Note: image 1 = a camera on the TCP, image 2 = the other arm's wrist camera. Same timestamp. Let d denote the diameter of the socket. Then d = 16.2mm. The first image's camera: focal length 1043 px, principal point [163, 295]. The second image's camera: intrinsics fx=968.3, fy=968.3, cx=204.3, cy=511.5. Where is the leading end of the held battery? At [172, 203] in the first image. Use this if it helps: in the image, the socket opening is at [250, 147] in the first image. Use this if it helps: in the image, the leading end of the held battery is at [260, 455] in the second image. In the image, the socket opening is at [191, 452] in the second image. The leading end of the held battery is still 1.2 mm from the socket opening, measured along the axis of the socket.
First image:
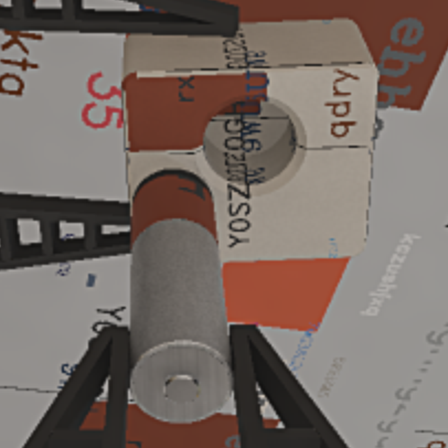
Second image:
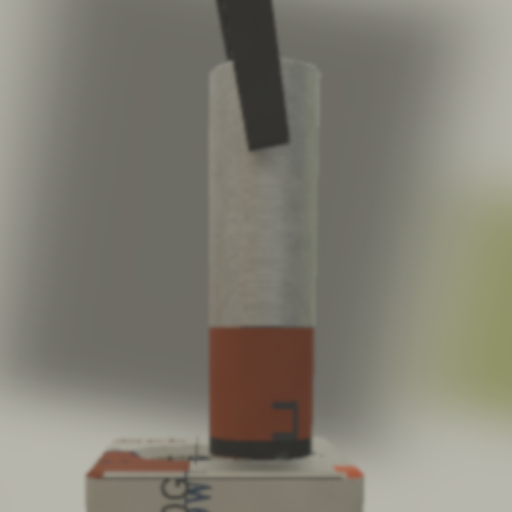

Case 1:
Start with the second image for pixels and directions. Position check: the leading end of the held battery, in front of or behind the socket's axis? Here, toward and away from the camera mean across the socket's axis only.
in front
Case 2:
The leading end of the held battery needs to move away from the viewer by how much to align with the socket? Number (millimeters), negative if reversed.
+13.4
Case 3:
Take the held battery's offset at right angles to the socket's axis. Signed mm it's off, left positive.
-10.0 mm
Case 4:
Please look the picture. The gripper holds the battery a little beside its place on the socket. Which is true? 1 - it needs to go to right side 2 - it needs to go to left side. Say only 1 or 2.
2
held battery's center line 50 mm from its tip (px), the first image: [181, 385]
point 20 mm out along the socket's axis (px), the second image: [191, 318]
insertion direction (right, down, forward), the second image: [0.00, 0.98, 0.19]
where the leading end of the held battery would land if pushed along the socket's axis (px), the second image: [260, 464]
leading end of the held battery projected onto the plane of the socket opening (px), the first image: [172, 200]
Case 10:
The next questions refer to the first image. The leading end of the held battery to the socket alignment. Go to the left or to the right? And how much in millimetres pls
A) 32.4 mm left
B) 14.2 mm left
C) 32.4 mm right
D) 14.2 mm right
D
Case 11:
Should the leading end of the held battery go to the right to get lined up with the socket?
yes
